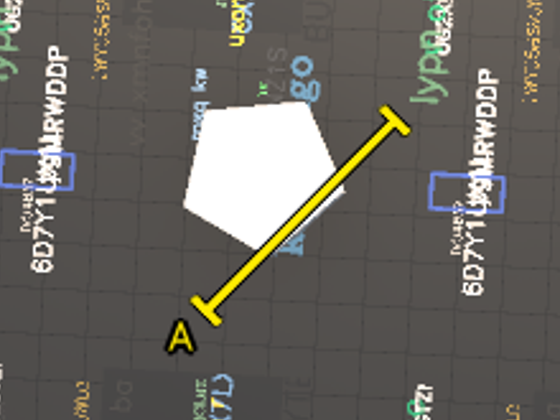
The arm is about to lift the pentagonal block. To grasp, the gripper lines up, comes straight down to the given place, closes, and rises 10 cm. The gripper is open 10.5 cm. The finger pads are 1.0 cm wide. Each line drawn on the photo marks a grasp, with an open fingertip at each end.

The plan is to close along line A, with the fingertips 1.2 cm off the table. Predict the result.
It's held firmly, and lifts cleanly.
